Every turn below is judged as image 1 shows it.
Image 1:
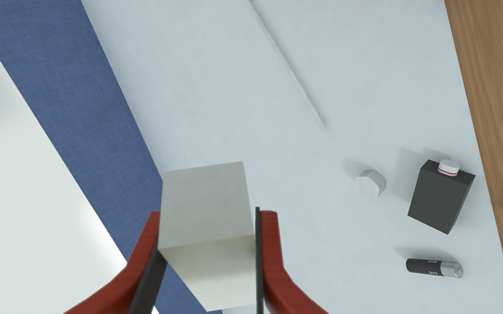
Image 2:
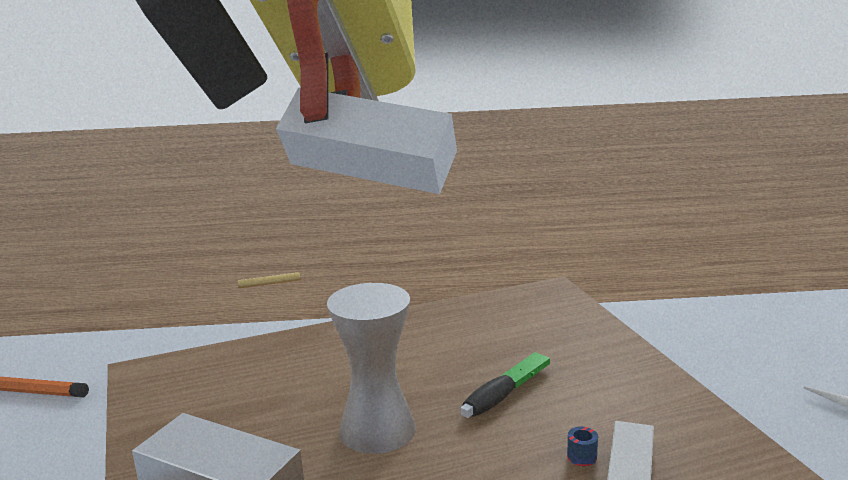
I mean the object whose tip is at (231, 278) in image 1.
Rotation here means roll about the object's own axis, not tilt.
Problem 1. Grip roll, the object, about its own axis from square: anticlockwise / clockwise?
anticlockwise
